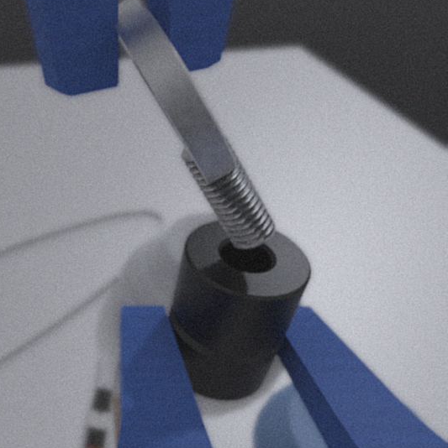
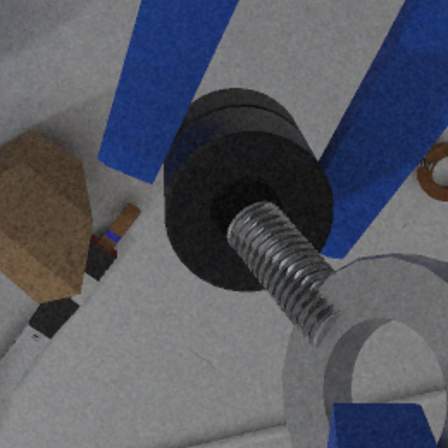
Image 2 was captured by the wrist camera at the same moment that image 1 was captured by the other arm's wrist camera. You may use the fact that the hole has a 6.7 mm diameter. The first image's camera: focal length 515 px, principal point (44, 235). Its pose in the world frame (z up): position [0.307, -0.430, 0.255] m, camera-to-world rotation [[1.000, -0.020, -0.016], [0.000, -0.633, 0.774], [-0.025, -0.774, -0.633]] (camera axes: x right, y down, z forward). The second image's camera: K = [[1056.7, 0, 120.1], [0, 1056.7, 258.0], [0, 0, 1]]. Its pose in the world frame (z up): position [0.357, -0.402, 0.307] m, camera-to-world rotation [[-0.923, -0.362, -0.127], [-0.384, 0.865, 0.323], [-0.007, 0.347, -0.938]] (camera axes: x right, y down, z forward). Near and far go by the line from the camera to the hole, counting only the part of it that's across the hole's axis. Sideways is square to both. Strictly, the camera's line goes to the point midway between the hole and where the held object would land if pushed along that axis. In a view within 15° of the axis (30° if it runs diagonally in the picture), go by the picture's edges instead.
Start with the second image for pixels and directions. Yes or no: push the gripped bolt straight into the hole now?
No. Tilt the gripped bolt's tail end 19.3° left and 32.2° towards the camera, pivoting on its leading end. Then slide it straight in.
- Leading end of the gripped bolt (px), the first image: (254, 234)
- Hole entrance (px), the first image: (246, 254)
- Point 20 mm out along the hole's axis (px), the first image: (291, 120)
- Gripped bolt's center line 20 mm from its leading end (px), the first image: (182, 110)
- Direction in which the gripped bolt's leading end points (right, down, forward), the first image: [0.58, 0.73, 0.37]
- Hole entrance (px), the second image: (249, 214)
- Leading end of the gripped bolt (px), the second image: (252, 224)
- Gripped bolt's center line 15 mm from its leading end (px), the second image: (342, 331)
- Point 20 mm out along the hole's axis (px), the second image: (269, 289)
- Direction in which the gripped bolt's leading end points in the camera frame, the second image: [-0.44, -0.64, 0.63]
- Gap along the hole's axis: 4 mm
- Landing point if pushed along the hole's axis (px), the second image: (249, 213)
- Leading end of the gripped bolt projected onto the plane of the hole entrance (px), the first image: (247, 254)
